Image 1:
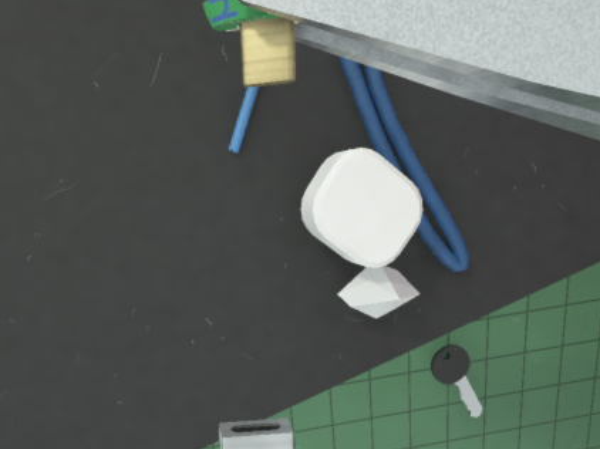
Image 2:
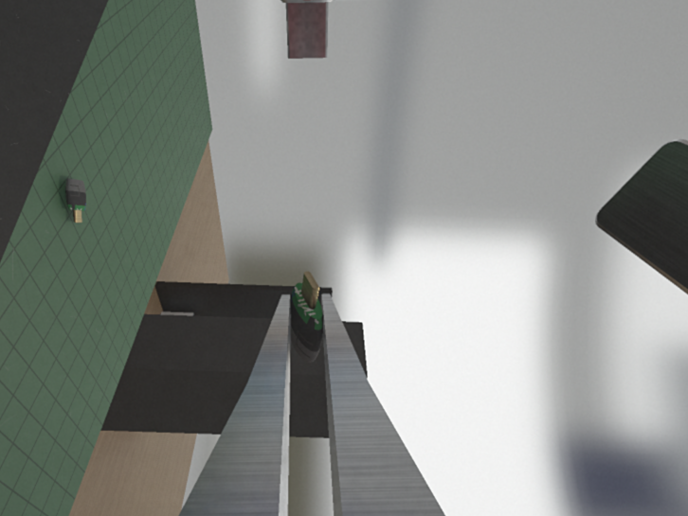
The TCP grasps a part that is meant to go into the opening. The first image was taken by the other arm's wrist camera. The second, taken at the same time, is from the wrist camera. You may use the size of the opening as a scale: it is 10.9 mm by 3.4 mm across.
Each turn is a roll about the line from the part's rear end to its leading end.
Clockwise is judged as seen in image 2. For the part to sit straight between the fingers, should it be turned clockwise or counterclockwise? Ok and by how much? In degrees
21° clockwise
